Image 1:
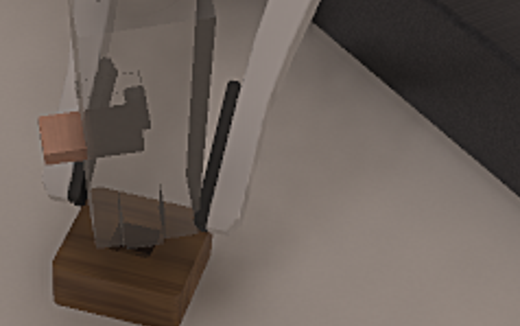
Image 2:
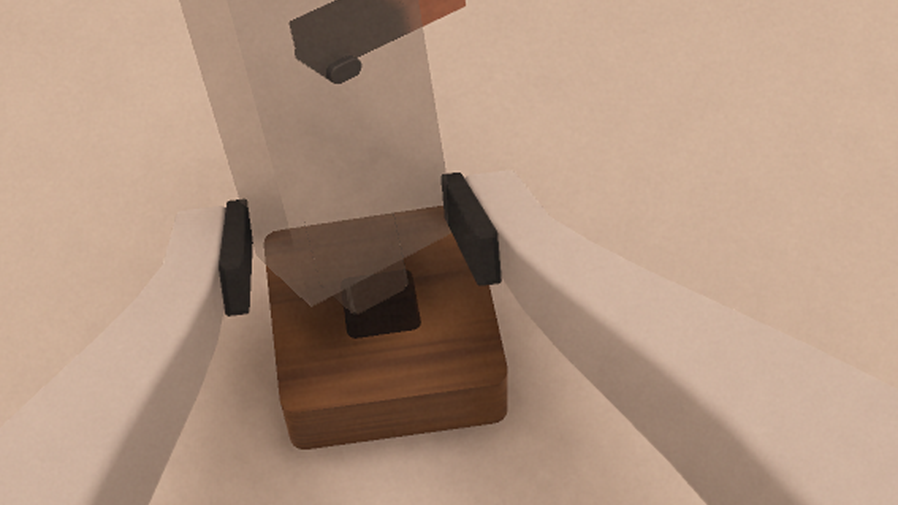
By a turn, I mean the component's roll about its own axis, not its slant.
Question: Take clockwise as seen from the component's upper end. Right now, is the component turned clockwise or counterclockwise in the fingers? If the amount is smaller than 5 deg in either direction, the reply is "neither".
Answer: Counterclockwise
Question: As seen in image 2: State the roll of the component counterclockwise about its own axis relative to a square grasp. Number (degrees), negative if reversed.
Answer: 26
